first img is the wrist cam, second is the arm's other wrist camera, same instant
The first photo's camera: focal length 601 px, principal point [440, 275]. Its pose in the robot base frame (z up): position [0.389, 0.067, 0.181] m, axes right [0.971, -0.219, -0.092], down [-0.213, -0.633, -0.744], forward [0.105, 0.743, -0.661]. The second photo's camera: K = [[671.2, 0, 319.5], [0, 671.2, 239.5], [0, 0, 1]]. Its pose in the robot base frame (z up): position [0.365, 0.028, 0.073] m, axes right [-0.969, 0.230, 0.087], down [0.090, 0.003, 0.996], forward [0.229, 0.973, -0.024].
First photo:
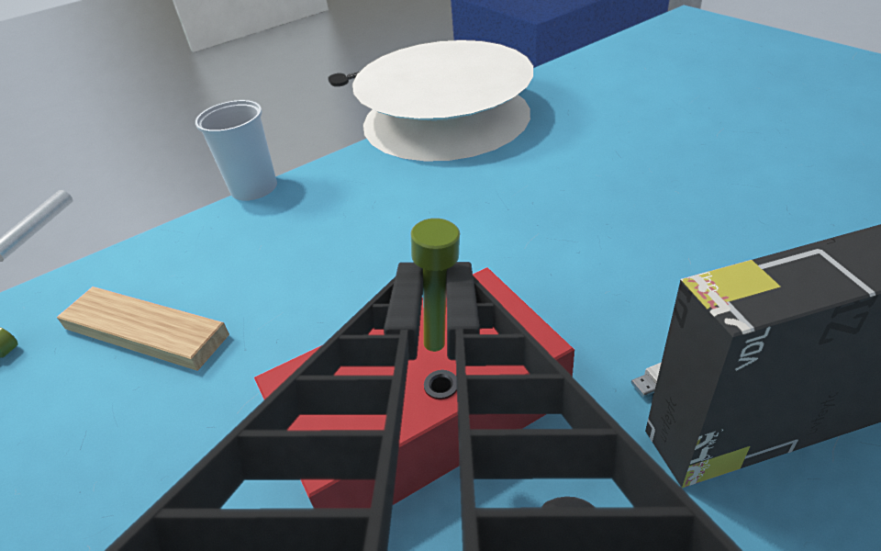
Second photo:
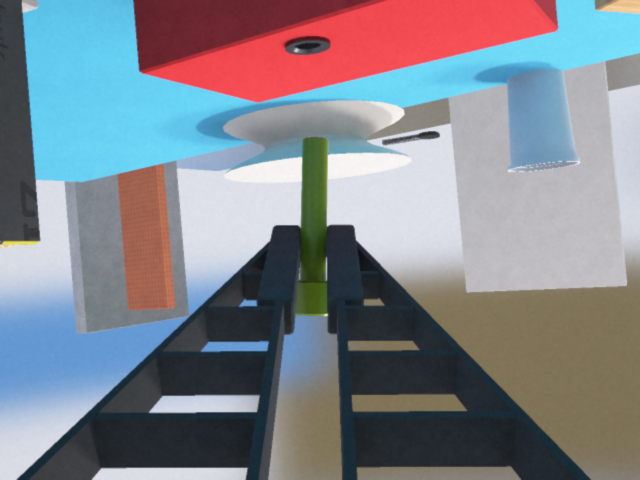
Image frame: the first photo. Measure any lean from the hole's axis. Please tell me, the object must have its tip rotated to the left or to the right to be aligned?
To the right.
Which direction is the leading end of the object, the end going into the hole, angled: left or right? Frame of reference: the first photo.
left
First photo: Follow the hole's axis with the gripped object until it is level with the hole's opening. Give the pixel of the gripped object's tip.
[441, 392]
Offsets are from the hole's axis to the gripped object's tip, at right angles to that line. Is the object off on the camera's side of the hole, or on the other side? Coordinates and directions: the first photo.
the camera's side
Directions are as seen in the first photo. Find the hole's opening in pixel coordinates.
[440, 383]
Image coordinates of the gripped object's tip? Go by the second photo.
[315, 139]
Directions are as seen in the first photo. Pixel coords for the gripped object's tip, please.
[434, 344]
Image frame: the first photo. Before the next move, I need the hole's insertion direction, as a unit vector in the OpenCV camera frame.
[0.09, 0.74, 0.66]
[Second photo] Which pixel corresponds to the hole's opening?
[307, 48]
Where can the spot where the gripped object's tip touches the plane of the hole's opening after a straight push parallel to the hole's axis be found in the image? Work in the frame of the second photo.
[306, 43]
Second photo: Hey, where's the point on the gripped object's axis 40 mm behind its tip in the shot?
[312, 299]
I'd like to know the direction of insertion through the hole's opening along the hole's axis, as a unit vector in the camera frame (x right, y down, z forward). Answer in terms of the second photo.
[-0.09, -1.00, 0.02]
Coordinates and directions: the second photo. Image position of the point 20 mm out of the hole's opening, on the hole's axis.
[314, 125]
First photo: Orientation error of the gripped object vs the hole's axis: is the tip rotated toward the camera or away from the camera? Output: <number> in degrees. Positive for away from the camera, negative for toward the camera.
1
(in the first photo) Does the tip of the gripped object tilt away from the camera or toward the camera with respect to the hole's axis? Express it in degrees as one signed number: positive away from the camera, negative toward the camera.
1
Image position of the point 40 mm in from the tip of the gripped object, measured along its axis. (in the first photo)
[435, 242]
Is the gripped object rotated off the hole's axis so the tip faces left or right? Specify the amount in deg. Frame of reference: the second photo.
Right, 6°
